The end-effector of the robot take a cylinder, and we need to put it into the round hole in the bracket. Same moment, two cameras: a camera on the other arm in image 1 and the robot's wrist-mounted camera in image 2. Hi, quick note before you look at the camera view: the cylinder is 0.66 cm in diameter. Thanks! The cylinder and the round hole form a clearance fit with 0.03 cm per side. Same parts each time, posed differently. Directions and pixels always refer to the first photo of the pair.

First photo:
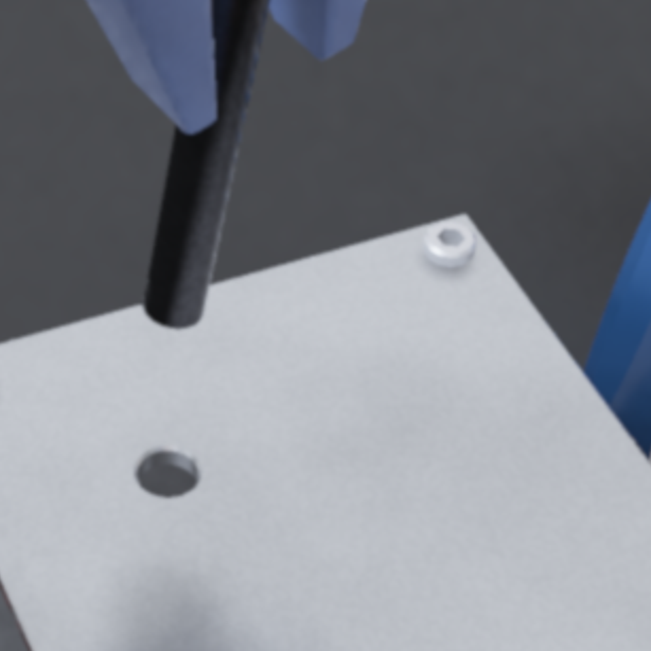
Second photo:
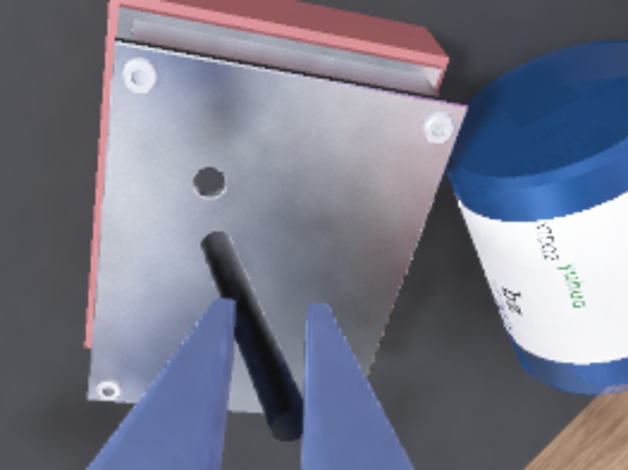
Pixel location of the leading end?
(173, 308)
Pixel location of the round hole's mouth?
(167, 471)

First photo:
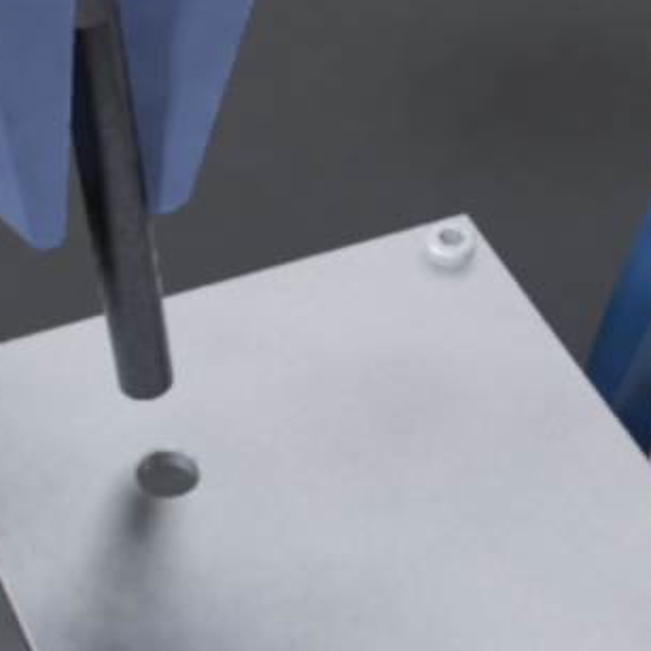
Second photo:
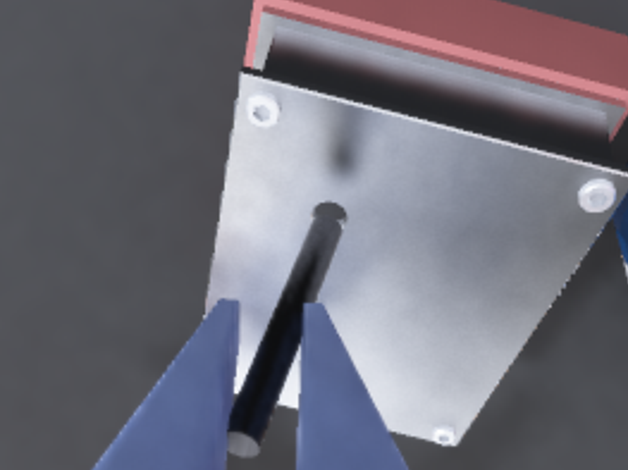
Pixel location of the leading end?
(145, 378)
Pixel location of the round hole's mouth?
(167, 471)

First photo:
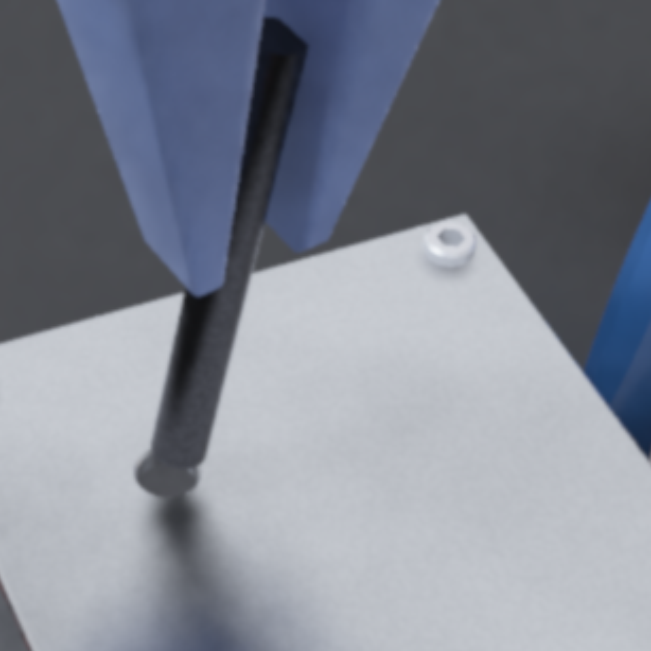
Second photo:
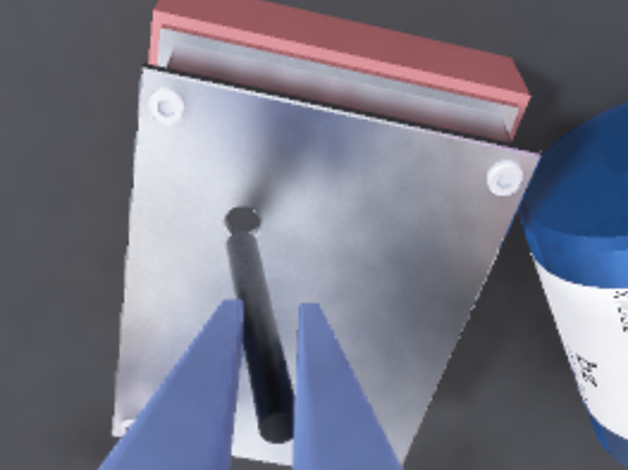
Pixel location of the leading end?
(178, 449)
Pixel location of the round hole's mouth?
(167, 471)

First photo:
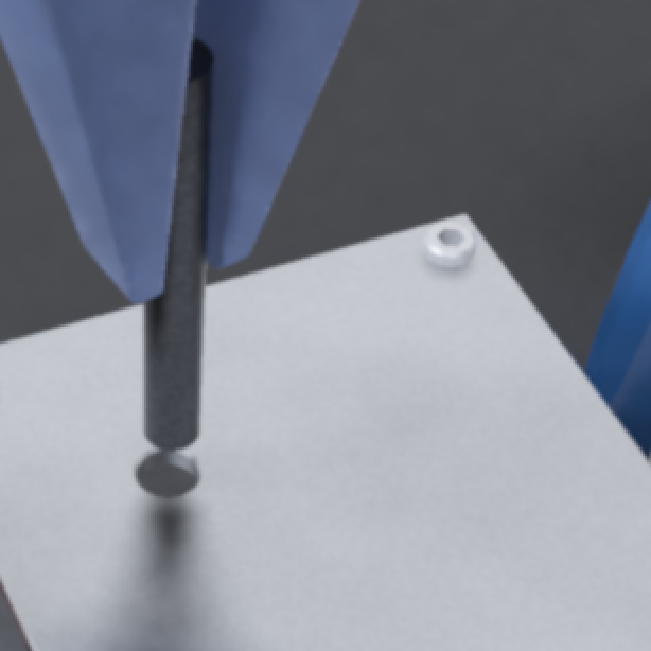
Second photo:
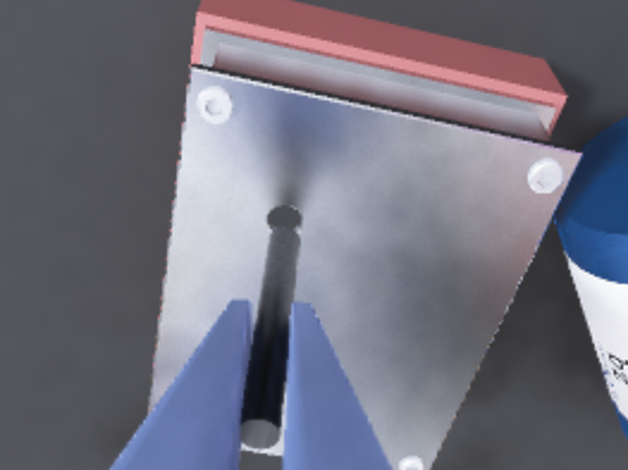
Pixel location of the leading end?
(171, 428)
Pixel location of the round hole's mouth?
(167, 471)

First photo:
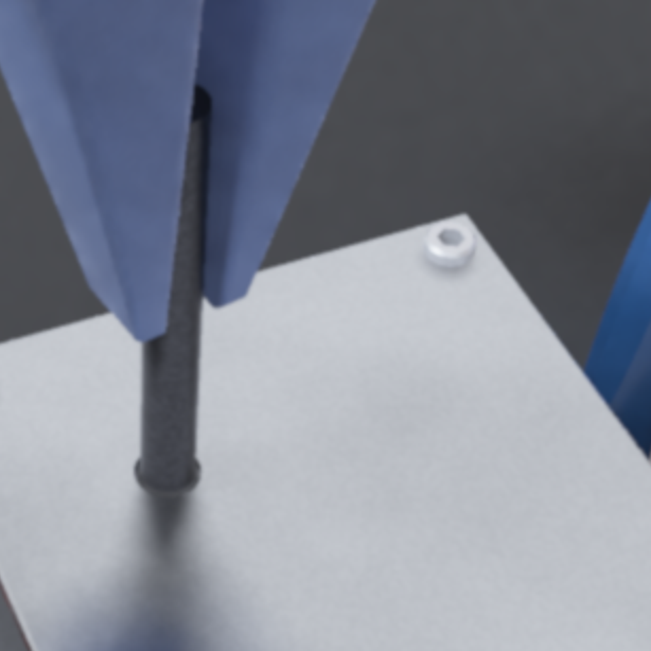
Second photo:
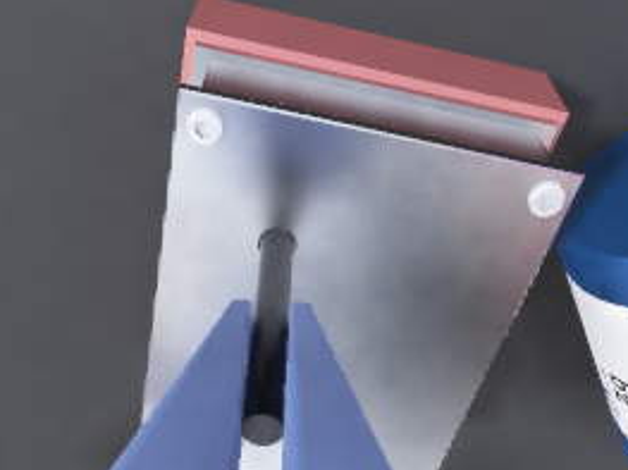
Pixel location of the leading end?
(167, 470)
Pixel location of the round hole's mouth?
(167, 471)
